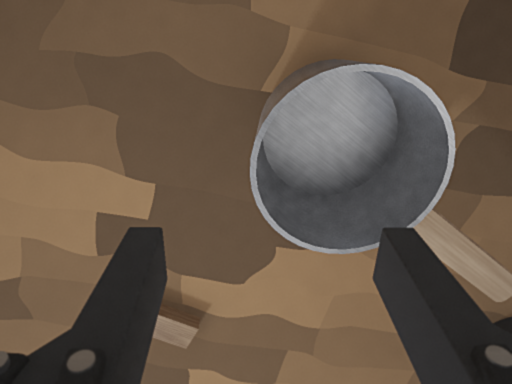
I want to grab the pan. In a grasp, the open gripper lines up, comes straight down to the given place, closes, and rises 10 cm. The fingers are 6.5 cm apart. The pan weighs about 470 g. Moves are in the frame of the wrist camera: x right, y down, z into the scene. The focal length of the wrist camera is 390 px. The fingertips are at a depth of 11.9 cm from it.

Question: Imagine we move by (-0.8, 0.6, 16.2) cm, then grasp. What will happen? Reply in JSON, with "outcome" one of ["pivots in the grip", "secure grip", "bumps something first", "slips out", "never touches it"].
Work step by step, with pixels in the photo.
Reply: Open fingertips: (206, 226) and (296, 227)
Their height above the table: 3.1 cm
Way in: a finger hits the pan at (305, 243).
Answer: {"outcome": "bumps something first"}

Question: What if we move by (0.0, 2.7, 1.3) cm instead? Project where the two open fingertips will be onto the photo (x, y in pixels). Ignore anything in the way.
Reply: (173, 329) and (365, 328)

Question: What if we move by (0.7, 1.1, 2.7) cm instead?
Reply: (201, 272) and (374, 271)

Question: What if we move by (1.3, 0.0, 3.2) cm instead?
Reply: (217, 241) and (384, 241)

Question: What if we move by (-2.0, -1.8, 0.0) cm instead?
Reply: (99, 196) and (313, 197)
